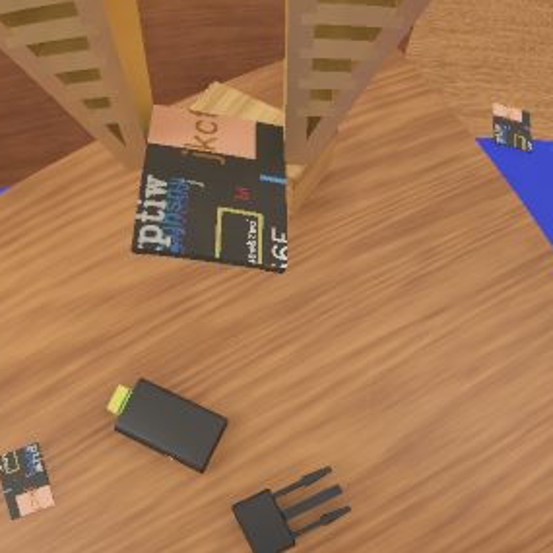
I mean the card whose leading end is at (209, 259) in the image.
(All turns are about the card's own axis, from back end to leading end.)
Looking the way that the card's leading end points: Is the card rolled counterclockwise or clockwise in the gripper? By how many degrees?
Counterclockwise, 16°

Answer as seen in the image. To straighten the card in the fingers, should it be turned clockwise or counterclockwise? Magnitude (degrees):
Counterclockwise, 16°

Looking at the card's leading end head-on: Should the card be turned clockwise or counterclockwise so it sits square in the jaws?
Counterclockwise

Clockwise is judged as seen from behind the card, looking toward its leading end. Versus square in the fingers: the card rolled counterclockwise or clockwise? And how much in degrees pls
Counterclockwise, 16°
